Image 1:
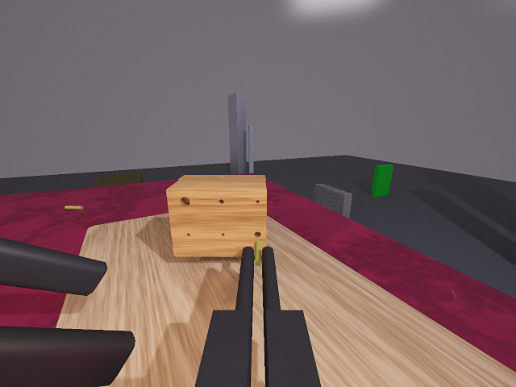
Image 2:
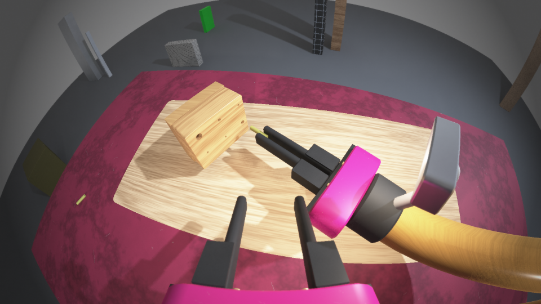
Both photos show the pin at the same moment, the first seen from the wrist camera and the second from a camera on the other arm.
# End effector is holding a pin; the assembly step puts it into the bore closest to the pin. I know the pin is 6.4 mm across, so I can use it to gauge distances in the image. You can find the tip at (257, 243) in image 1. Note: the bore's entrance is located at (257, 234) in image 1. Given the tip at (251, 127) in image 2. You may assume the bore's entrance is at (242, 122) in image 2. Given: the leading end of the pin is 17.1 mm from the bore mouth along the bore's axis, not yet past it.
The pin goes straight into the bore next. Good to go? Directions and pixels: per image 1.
Yes. It's lined up and straight, so push it straight in.
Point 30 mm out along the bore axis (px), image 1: (257, 250)
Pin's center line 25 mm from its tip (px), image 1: (257, 259)
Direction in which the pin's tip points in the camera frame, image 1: [0.00, -0.29, 0.96]
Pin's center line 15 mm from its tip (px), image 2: (258, 132)
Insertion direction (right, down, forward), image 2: [-0.76, -0.51, 0.41]
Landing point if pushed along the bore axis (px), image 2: (242, 122)
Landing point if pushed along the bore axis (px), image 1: (257, 235)
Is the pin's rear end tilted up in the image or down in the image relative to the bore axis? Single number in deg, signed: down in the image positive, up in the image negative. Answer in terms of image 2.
0.0
